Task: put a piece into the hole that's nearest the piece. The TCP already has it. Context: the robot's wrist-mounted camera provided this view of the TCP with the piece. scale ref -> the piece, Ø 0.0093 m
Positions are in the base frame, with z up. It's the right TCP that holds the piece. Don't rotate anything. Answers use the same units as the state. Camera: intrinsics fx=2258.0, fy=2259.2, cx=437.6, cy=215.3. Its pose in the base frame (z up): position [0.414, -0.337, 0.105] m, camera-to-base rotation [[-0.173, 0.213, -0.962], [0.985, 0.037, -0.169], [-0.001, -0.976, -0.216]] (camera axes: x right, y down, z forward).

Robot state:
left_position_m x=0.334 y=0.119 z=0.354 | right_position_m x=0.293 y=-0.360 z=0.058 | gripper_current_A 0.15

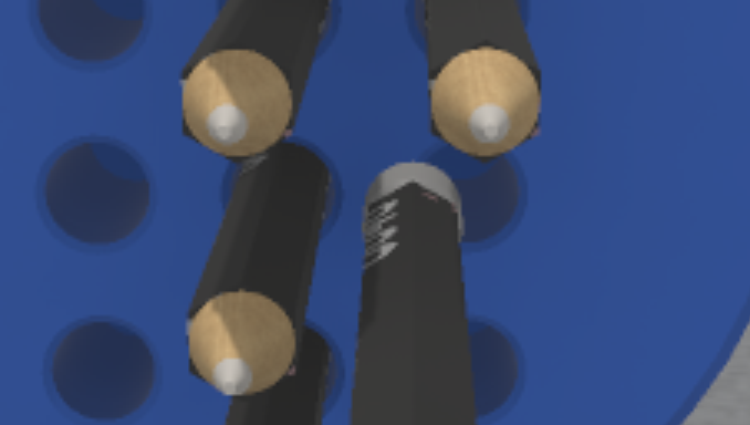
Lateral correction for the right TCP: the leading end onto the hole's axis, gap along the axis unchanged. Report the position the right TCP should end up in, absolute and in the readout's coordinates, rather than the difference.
x=0.292 y=-0.355 z=0.058
